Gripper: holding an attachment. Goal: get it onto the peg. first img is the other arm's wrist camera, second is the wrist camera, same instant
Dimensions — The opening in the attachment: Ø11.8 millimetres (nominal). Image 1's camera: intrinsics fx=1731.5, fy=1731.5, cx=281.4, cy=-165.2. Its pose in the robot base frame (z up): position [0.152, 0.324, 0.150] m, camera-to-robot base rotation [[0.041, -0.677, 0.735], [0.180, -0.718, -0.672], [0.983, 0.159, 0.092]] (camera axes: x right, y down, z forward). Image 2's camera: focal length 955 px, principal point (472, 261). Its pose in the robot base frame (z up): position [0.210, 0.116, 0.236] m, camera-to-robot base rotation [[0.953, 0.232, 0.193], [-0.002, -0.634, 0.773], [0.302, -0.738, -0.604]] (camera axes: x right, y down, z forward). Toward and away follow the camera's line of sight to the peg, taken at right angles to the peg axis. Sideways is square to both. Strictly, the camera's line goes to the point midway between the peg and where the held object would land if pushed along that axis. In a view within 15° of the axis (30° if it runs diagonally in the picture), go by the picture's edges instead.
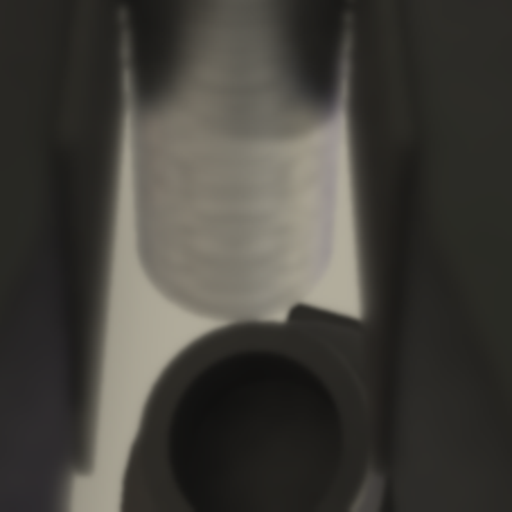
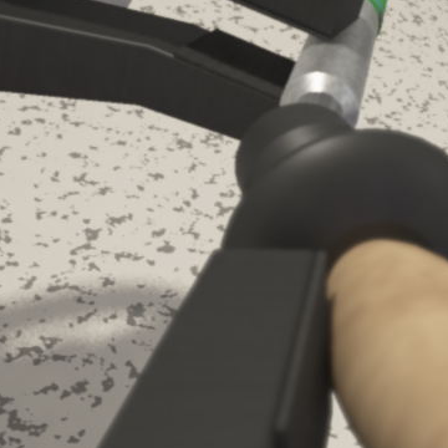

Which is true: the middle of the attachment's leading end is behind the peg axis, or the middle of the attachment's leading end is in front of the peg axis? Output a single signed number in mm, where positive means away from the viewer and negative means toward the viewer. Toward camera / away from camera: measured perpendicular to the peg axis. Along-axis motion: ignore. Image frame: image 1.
-0.5

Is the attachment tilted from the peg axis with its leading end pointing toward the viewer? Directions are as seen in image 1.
yes

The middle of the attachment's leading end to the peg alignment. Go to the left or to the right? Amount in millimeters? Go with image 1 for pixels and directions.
1.4 mm left

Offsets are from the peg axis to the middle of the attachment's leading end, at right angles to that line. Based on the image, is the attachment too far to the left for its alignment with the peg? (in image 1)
No
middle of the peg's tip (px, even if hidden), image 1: (234, 256)
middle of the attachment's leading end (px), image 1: (254, 440)
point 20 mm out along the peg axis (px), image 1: (233, 433)
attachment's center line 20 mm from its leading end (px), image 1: (287, 487)
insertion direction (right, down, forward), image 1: [0.02, -0.75, -0.66]
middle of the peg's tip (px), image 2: (317, 115)
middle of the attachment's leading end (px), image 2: (298, 163)
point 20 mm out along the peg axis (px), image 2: (299, 173)
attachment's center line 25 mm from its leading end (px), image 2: (354, 251)
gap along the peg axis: 20.0 mm
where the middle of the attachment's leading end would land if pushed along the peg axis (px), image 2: (317, 106)
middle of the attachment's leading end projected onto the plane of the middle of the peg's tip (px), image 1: (258, 263)

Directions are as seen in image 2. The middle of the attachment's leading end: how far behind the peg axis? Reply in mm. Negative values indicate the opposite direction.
-1.4

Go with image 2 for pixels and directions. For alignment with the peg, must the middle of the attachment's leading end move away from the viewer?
yes
